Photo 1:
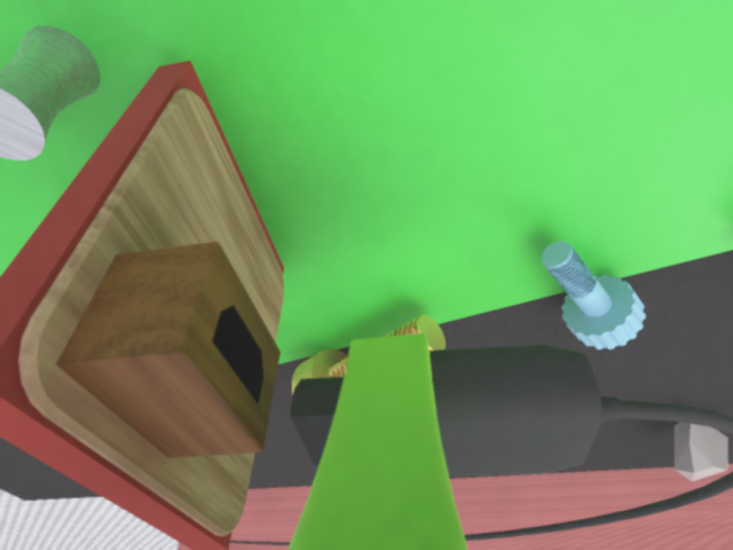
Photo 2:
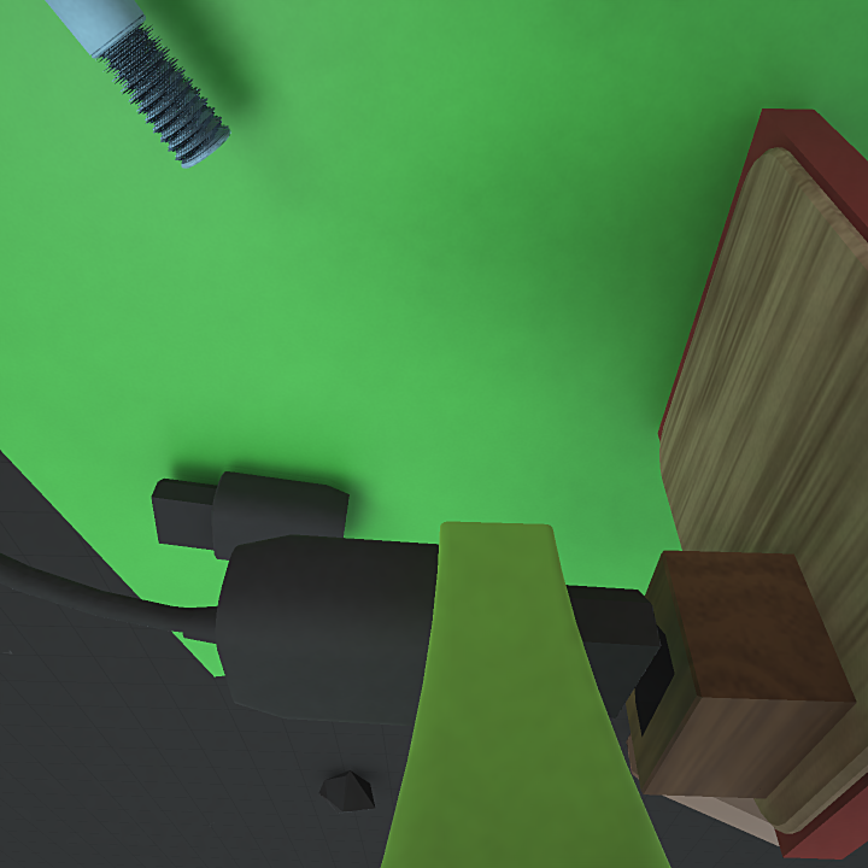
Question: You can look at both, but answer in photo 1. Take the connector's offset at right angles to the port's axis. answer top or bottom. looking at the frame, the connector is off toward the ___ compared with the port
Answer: bottom
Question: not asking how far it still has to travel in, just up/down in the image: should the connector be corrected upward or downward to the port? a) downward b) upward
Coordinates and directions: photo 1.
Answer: b
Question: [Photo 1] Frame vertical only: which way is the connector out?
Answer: Toward the bottom
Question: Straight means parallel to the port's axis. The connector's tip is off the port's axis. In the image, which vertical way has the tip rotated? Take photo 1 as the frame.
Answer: Up
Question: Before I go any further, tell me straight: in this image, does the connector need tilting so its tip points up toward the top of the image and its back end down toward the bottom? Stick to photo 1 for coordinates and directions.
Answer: No
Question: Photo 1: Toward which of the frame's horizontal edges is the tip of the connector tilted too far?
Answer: Toward the top edge
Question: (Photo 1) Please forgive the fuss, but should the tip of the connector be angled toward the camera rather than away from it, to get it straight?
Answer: No
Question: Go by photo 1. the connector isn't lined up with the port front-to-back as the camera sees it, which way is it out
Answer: back, away from the camera
